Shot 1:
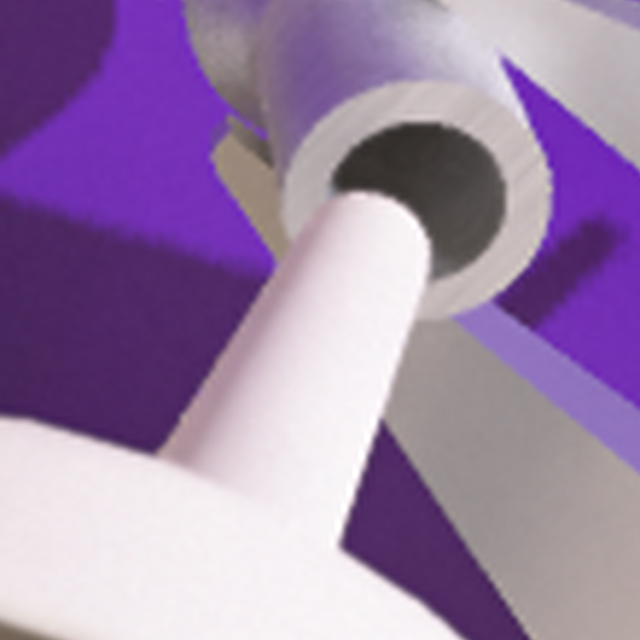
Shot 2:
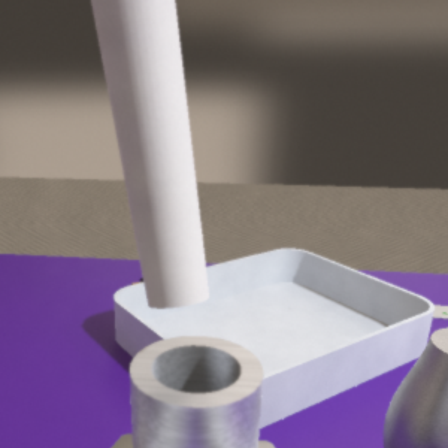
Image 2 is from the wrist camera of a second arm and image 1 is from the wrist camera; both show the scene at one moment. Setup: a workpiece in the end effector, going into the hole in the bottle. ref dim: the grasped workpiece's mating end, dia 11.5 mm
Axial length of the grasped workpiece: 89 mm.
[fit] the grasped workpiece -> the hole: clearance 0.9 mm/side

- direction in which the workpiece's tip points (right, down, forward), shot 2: [0.15, 0.98, 0.16]
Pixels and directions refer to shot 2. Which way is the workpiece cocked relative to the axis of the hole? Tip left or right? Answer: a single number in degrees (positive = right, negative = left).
9
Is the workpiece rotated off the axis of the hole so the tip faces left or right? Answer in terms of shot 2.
right
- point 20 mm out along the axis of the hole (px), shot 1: [454, 325]
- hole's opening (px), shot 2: [196, 367]
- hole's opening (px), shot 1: [415, 203]
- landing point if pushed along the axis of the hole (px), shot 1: [350, 201]
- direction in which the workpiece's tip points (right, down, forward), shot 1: [0.37, -0.36, 0.86]
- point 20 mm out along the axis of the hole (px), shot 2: [198, 240]
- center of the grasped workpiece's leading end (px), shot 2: [178, 301]
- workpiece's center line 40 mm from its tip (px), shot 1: [230, 533]
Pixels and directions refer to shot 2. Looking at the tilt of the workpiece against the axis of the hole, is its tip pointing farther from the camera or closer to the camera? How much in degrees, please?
closer, 14°
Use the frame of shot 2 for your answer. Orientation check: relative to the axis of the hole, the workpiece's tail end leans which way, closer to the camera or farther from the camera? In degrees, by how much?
farther, 14°
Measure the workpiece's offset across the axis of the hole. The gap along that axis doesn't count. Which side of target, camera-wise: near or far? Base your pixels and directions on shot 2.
Far.
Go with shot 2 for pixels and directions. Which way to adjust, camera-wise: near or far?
Near.
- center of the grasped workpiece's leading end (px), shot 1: [363, 252]
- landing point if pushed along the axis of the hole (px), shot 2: [178, 353]
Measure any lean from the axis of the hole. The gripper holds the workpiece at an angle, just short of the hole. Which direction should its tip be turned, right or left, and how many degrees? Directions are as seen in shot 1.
Left, 15 degrees
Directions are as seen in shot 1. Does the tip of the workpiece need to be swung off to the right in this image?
No.
